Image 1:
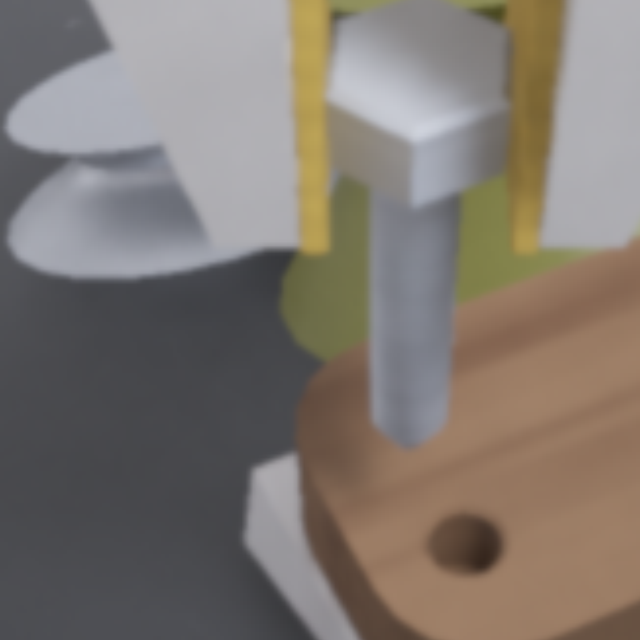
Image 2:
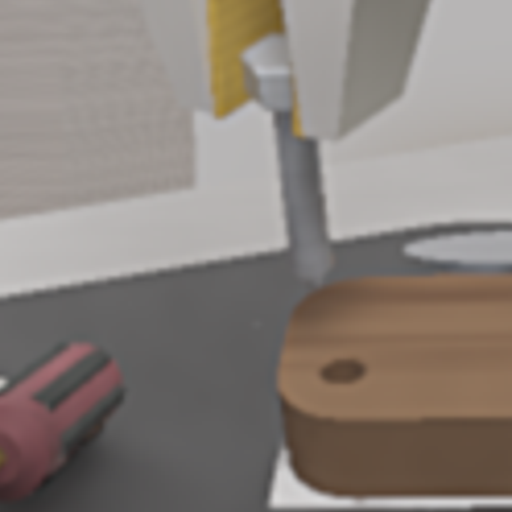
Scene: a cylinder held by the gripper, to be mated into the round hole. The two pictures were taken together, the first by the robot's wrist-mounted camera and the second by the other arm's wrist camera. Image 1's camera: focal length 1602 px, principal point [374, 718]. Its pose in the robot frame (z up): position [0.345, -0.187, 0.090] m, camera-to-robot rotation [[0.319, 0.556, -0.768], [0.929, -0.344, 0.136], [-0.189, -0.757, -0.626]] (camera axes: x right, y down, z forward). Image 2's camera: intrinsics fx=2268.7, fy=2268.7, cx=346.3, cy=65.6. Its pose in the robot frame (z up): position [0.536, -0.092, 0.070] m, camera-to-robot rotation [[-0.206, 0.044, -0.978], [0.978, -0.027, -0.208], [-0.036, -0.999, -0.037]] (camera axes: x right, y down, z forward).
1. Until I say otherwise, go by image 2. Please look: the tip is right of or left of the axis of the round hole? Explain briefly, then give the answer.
Tip at [313, 285], round hole at [342, 369]
Gap along the axis ≈ 10.9 mm
Pushed straight in, it lands at [320, 352]
Its miss has a component of 20.1 px left
Scale that way ≈ 7.34 px/mm
Offset = 20.1 / 7.34 = 2.7 mm
Final answer: Left
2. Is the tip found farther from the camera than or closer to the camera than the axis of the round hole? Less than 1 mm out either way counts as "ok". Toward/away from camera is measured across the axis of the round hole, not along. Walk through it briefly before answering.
Image 2: tip at [313, 285], round hole at [342, 369]
Image 1: tip at [408, 438], round hole at [465, 540]
Let g be the gap along the axis, d the offset away from image 2's camera, and s the offset to the right in image 2
s ≈ -2.7 mm
In image 2 it looks 11.5 mm out along the axis: 0.82 g + 0.57 d = 11.5
In image 1 it looks -5.1 mm across the axis (right is positive): -0.66 d + 0.75 s = -5.1
Solving: g = 10.8 mm, d = 4.7 mm
Final answer: Farther
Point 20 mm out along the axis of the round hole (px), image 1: [479, 384]
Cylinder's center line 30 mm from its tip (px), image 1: [418, 134]
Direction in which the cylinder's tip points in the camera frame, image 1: [0.00, 0.46, 0.89]
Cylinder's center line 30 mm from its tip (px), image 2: [291, 89]
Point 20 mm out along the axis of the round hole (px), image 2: [329, 243]
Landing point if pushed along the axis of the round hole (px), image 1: [406, 519]
